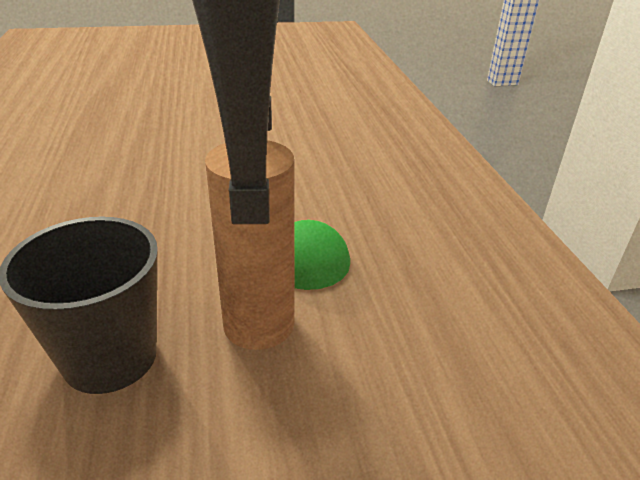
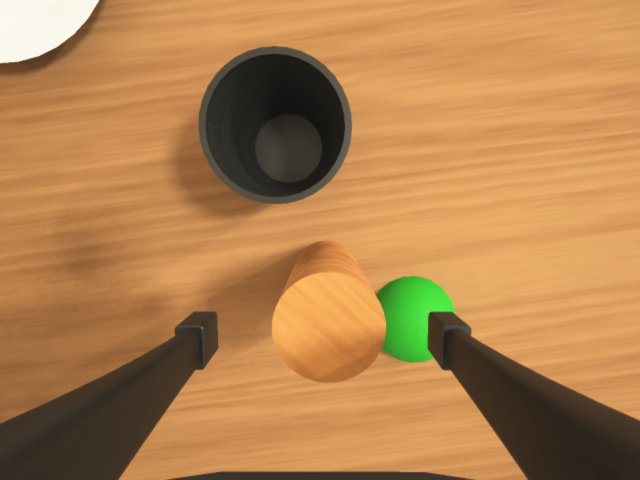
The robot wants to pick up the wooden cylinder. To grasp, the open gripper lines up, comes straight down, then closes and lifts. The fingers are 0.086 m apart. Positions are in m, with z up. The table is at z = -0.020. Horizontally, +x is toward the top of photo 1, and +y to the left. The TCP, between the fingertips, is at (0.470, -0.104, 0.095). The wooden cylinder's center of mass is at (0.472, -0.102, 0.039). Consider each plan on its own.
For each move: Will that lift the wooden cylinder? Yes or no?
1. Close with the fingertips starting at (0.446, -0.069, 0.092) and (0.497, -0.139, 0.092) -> Yes
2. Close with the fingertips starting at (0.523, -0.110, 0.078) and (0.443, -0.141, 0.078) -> No
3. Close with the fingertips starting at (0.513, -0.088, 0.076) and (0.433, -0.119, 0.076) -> Yes
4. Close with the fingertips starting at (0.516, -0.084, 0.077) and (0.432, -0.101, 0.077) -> Yes
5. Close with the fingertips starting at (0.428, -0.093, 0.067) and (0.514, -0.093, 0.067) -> Yes
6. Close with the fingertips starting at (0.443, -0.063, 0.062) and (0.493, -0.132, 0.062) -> Yes
